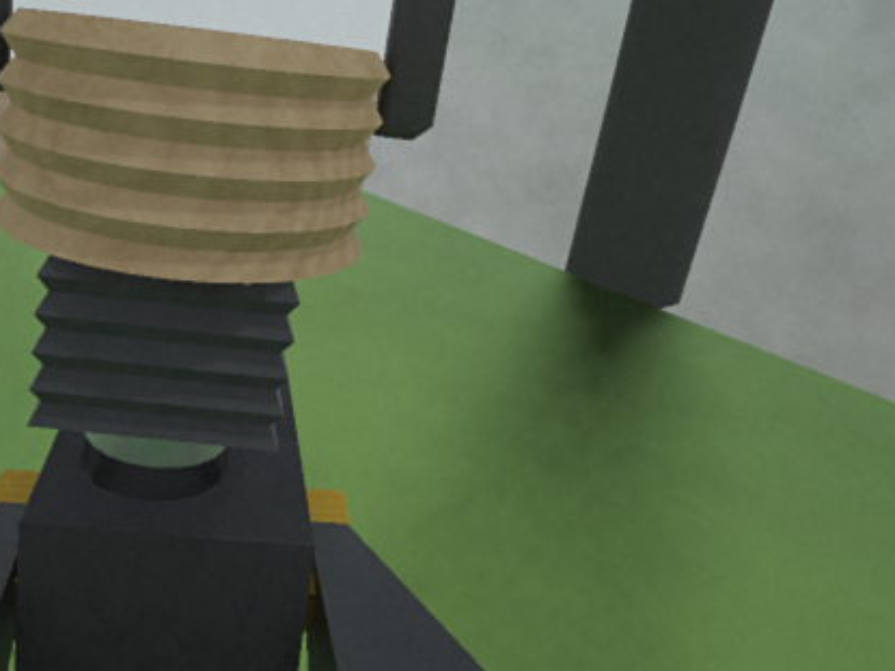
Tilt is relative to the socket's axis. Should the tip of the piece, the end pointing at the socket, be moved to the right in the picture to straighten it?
Yes
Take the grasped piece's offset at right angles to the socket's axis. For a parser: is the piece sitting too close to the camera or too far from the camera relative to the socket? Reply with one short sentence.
It is too close to the camera.
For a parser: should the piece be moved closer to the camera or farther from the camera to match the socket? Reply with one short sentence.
It should be moved farther from the camera.
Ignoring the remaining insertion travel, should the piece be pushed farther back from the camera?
Yes.
